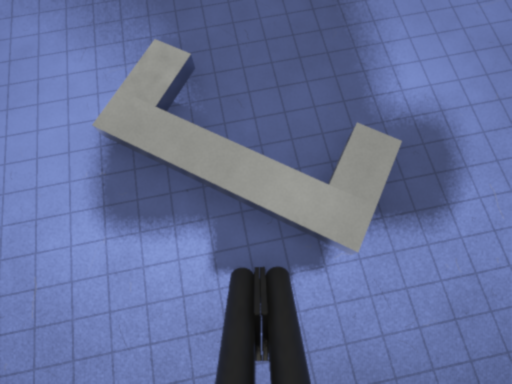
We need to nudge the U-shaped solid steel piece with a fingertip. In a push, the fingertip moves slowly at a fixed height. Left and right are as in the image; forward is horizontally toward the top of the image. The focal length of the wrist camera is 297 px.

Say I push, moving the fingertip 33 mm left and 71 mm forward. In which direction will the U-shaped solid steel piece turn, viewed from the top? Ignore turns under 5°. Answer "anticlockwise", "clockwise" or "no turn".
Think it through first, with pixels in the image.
The push goes from (260, 287) to (189, 129).
In the image, it goes mostly up.
The center of mass is at (237, 151).
The push's line passes left of the center of mass.
Pushing up, left of the center of mass, turns it clockwise.
Answer: clockwise
